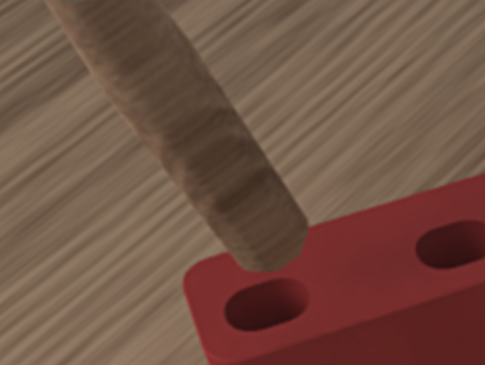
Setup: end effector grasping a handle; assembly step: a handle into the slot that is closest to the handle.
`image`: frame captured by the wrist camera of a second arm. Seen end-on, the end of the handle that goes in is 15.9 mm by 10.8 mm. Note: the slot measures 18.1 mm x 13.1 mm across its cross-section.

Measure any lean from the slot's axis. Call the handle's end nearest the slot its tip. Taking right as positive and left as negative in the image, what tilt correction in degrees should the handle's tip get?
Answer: -16°

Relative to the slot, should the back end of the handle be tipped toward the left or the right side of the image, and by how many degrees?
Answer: Toward the right side, 16 degrees

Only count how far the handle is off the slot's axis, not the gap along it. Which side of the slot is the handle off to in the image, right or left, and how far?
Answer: Right, 5.8 mm

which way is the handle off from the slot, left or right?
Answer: right

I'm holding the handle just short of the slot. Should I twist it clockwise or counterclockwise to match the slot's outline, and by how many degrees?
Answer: Clockwise, 10 degrees.

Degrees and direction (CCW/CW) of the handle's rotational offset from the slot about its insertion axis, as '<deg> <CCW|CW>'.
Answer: 10 CCW
